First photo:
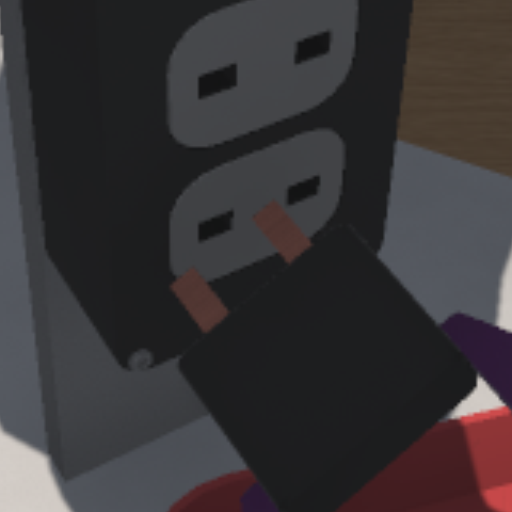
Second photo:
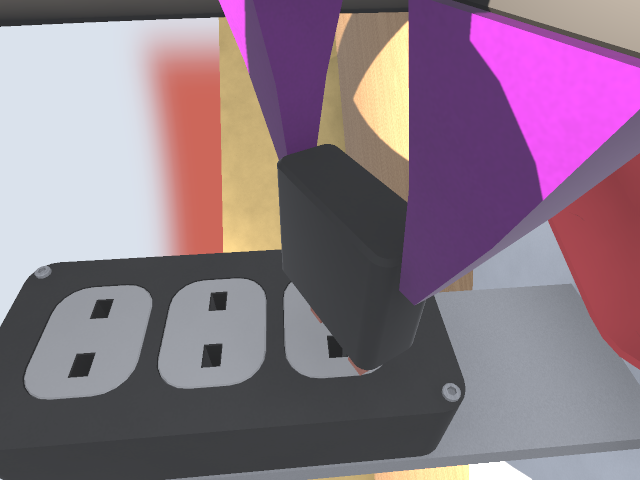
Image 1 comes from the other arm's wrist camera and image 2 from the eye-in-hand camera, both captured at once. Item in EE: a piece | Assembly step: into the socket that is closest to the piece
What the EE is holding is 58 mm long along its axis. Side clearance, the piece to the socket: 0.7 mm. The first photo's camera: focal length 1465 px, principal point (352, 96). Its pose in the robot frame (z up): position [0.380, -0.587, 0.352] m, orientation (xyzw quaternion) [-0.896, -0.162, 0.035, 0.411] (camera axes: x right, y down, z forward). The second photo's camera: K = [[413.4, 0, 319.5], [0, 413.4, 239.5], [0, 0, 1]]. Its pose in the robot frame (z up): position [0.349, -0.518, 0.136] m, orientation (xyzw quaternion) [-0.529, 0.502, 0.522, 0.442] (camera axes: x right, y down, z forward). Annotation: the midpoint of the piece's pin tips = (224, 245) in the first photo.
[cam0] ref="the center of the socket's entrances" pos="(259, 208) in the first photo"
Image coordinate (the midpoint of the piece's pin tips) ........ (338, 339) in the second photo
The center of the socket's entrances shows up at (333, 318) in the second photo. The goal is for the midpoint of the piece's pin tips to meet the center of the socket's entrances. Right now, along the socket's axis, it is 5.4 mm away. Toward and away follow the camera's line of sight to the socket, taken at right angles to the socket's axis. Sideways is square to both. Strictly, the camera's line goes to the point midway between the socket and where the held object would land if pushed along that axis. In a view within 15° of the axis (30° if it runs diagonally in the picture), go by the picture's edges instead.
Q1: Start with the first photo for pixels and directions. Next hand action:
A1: Roll the piece 27 degrees clockwise, as seen from its rear end. Shift the piece 10.7 mm to the right and 4.9 mm further from the camera. Then guide it straight in.
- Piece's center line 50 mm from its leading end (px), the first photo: (359, 414)
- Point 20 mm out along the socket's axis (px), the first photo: (308, 268)
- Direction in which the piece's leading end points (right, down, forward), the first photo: [-0.57, -0.59, 0.57]
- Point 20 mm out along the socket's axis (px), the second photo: (335, 281)
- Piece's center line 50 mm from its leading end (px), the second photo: (350, 219)
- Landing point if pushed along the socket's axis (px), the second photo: (338, 348)
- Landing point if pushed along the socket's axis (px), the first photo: (212, 228)
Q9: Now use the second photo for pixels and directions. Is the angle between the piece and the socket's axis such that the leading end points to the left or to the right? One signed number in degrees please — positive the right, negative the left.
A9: -1
